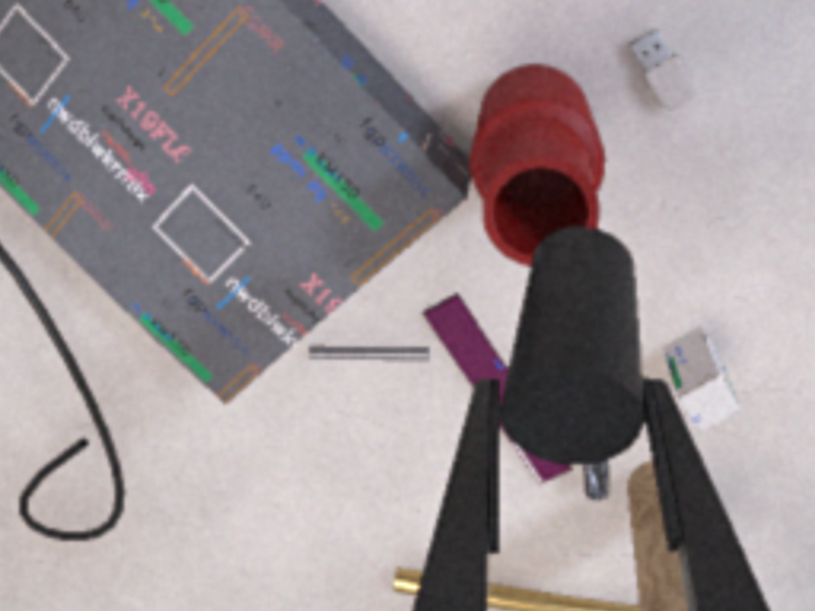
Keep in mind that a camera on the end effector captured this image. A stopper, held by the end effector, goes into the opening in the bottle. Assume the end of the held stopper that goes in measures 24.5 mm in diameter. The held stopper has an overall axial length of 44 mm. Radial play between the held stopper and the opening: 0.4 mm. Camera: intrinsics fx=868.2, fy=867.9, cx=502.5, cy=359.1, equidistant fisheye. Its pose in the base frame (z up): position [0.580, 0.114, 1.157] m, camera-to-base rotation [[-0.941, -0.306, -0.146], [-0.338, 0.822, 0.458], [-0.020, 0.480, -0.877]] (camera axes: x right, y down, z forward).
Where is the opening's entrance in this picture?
(541, 213)
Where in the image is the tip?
(583, 269)
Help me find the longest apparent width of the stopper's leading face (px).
104
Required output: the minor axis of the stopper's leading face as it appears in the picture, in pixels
82
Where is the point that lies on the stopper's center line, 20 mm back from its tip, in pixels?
(578, 331)
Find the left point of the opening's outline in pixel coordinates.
(493, 219)
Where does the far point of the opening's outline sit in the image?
(546, 257)
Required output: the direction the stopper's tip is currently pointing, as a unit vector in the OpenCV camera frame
[0.11, -0.69, 0.72]
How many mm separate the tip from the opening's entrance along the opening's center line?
Can't tell exactly at this size: roughly 30 to 53 mm. A closer look would settle it.
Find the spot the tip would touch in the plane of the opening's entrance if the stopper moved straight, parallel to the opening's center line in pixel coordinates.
(572, 204)
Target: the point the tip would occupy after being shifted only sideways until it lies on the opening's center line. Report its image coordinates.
(545, 279)
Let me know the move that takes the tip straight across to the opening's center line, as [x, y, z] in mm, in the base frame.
[6.8, 5.1, 0.0]
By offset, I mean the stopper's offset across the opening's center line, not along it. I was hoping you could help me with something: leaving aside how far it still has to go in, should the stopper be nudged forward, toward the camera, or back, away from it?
back
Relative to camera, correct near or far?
Far
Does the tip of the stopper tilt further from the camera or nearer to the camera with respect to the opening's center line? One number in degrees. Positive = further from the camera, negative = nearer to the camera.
-14
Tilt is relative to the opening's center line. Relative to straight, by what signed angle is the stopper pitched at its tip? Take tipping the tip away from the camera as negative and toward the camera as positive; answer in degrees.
+14°
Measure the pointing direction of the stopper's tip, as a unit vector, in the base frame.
[0.00, -0.28, -0.96]
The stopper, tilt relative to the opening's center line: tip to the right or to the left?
right
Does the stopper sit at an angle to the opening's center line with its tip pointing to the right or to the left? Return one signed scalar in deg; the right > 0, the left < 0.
7
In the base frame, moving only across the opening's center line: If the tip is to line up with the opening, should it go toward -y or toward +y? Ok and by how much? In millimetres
5 mm +y
